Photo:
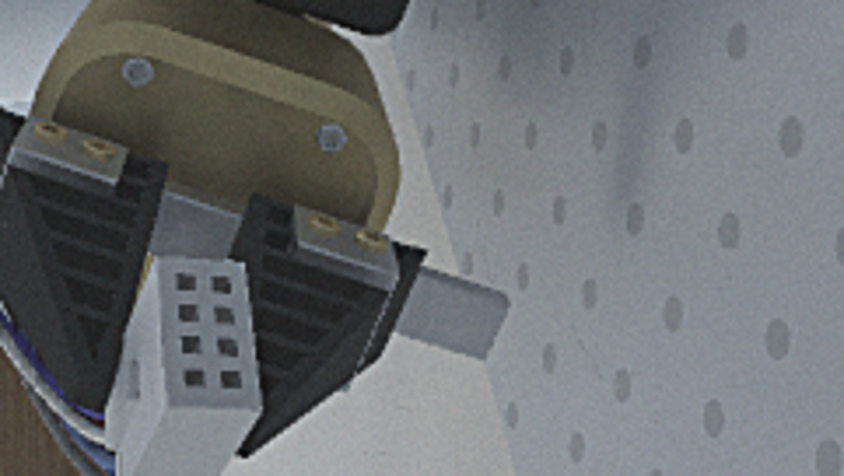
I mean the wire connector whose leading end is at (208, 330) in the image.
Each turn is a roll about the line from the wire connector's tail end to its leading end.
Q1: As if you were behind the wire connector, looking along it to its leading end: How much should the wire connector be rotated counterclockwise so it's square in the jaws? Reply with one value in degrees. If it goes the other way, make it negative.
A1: 17
